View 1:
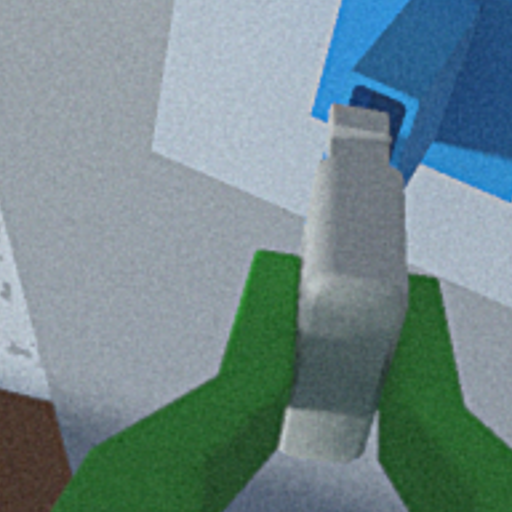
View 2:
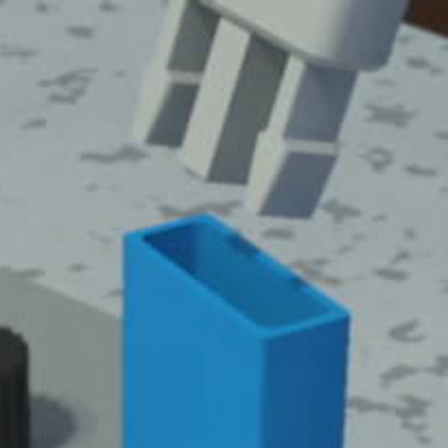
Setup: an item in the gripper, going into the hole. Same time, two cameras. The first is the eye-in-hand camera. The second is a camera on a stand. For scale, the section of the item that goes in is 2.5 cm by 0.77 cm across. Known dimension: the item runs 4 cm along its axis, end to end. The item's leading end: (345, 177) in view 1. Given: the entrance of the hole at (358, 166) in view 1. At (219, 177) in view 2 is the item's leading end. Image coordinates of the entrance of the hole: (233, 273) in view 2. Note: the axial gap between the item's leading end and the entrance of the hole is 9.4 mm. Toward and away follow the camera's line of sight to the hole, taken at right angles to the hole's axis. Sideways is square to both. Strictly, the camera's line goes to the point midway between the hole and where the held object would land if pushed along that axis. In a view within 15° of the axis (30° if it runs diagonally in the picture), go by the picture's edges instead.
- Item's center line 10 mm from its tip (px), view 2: (247, 84)
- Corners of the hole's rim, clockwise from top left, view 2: (136, 236), (203, 219), (335, 312), (265, 331)
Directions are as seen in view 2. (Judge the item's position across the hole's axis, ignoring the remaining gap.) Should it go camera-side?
Yes.
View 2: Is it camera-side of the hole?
No.
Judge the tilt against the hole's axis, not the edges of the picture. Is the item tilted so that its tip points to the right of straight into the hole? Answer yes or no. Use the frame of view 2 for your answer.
no
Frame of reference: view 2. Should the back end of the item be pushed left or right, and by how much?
Left, 15.5°
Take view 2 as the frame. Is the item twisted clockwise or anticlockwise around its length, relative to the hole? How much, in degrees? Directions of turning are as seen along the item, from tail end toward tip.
4.1 degrees anticlockwise
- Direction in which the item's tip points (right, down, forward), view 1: [-0.05, -0.68, 0.73]
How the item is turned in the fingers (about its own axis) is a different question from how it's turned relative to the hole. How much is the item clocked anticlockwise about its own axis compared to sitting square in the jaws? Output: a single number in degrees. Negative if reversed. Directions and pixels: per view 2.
0.0
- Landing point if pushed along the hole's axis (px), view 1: (366, 147)
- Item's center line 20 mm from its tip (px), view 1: (341, 268)
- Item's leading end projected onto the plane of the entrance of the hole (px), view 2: (217, 259)
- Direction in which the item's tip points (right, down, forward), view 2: [-0.26, 0.88, 0.41]
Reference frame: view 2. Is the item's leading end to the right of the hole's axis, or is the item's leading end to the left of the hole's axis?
Left
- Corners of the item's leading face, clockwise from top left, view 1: (331, 102), (389, 113), (357, 244), (305, 236)
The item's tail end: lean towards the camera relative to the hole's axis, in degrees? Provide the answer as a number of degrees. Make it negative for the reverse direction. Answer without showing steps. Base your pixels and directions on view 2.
-10.1
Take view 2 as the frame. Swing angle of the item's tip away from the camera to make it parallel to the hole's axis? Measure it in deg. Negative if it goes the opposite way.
10.1
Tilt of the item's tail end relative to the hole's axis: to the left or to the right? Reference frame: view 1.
Right
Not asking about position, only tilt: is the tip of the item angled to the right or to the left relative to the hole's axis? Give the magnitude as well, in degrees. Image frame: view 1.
17.8 degrees left
